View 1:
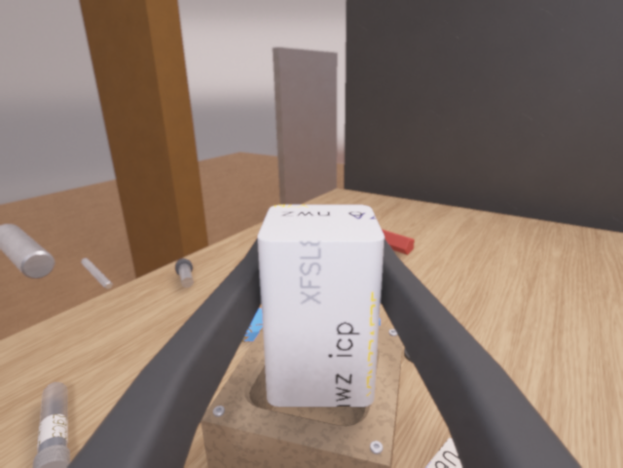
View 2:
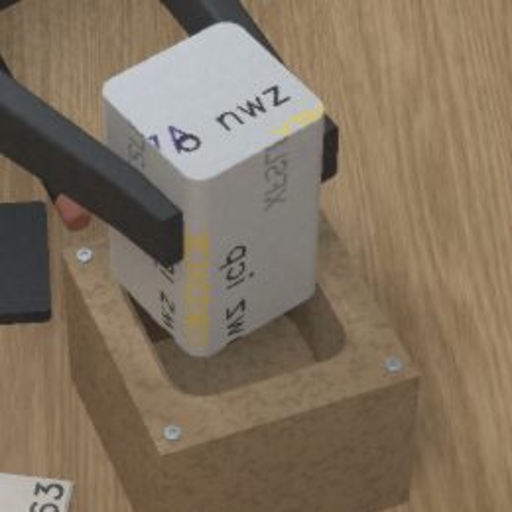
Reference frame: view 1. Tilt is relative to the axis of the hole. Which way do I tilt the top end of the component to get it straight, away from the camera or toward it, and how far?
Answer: Toward the camera, 2 degrees
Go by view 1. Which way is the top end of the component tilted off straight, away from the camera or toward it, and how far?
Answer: Away from the camera, 2 degrees
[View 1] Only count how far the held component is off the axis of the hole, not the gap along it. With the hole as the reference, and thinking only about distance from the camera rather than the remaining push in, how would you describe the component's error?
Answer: Closer to the camera than the target
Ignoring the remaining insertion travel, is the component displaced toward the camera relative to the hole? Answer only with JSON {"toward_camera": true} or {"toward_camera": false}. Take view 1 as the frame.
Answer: {"toward_camera": true}
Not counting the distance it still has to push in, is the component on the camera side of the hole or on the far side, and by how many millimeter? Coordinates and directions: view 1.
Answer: On the camera side, 7.6 mm.
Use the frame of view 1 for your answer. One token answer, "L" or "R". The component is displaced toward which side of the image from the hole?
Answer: R
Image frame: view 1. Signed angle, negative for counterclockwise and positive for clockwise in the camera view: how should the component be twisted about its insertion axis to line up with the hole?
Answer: 15°
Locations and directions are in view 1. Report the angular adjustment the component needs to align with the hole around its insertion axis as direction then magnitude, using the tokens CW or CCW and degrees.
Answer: CW 15
